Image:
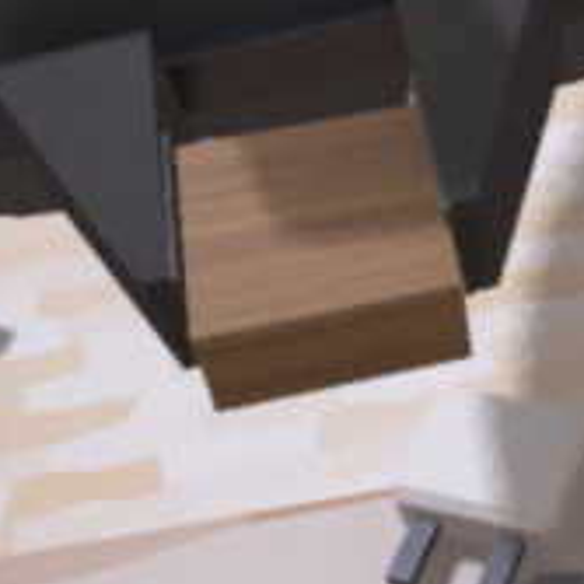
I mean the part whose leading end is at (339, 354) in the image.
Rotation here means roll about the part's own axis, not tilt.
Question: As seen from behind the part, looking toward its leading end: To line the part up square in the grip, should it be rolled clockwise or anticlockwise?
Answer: clockwise
